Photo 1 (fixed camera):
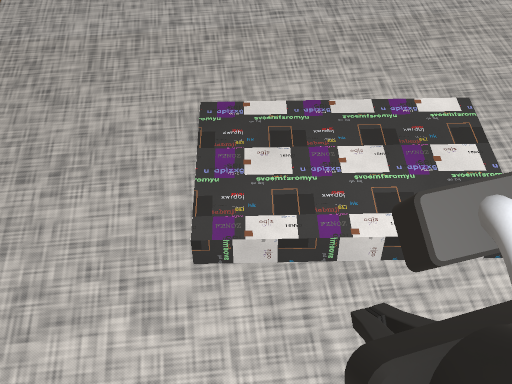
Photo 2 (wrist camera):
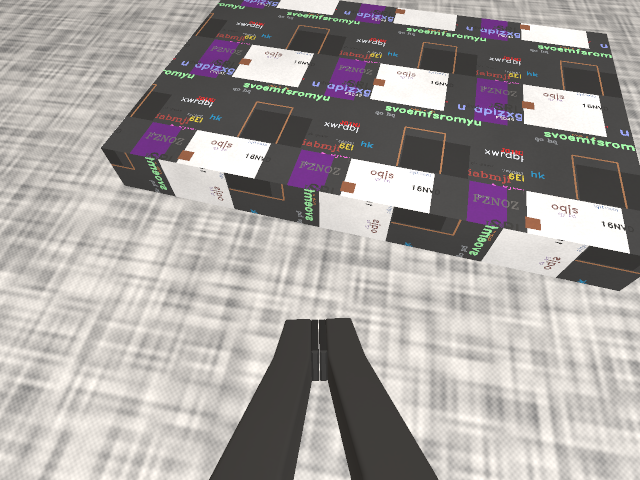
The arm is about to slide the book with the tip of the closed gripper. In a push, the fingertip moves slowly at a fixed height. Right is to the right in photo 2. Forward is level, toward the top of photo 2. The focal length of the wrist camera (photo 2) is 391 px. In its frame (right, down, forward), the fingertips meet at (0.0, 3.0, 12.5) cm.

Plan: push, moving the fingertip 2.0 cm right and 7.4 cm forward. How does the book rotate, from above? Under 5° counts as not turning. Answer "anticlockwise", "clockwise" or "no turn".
no turn

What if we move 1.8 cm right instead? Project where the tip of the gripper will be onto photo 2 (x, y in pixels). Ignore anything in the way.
(375, 332)

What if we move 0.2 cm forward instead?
(318, 325)

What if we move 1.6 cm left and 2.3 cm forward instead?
(272, 268)
